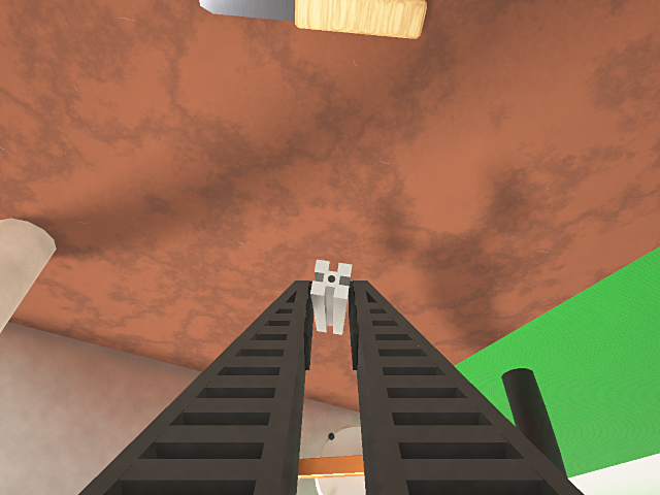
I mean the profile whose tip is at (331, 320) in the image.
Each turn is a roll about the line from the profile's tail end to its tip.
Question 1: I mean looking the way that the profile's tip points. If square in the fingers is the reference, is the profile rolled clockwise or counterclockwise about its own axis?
Clockwise

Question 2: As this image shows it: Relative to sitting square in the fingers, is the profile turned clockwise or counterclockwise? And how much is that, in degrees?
Clockwise, 9 degrees

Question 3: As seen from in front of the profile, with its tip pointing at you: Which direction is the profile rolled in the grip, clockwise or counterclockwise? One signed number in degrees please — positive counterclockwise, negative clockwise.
9
